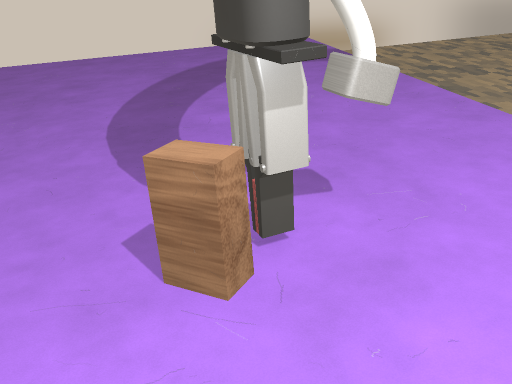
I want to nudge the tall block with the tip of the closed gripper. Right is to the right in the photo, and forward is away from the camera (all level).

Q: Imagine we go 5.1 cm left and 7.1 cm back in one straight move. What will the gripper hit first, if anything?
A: The tall block
